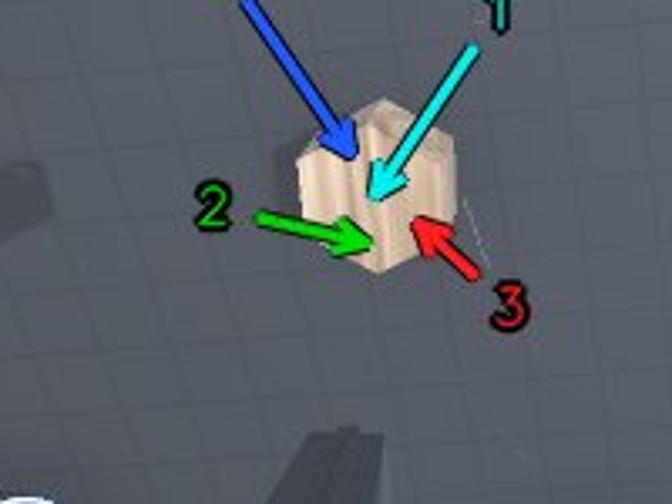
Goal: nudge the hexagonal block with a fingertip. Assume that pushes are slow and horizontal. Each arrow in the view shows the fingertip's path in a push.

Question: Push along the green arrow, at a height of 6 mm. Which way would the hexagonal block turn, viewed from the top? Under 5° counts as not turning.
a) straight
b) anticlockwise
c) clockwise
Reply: b
